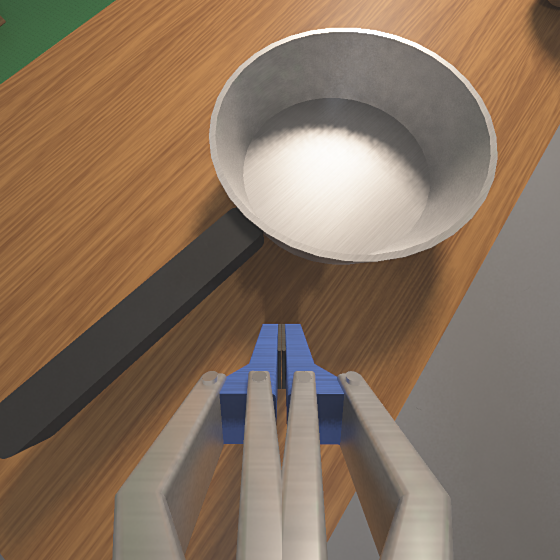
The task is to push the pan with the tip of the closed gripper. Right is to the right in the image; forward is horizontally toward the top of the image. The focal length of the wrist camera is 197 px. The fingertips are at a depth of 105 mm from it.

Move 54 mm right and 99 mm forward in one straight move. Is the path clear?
No.
